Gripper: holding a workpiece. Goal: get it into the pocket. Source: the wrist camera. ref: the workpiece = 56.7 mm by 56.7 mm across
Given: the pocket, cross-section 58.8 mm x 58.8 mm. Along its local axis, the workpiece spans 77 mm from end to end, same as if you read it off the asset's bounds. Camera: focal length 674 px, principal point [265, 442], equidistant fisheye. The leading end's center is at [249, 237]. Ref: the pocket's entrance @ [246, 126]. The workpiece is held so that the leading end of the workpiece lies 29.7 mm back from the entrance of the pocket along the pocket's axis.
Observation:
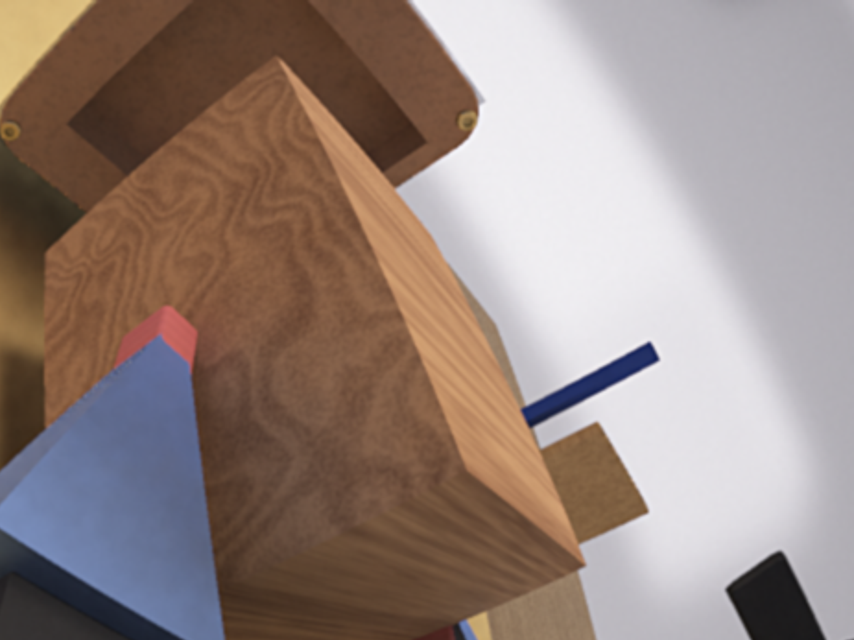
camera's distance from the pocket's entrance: 15.7 cm
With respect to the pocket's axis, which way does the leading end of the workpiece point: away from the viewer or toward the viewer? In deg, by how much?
toward, 8.6°
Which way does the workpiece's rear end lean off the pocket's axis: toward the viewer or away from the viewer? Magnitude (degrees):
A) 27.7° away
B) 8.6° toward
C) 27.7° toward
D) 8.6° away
D
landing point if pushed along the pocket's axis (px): [253, 172]
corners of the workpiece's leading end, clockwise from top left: [45, 252], [276, 55], [431, 234], [232, 364]
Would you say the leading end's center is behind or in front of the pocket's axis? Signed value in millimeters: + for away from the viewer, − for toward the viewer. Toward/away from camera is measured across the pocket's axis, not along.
12.0
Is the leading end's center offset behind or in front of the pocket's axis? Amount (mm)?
behind, 12.0 mm
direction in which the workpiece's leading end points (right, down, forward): [-0.20, -0.84, 0.51]
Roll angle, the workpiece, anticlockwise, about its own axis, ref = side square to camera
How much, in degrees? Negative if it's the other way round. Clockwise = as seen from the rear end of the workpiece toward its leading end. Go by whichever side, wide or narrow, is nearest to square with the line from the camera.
26.7
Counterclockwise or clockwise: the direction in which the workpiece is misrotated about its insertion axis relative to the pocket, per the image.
clockwise
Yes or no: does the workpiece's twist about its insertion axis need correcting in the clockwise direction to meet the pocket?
No
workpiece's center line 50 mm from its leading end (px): [310, 450]
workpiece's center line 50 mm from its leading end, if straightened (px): [240, 422]
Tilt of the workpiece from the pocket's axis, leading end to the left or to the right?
left
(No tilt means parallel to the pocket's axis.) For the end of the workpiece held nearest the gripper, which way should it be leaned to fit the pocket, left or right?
left
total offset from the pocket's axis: 12.2 mm
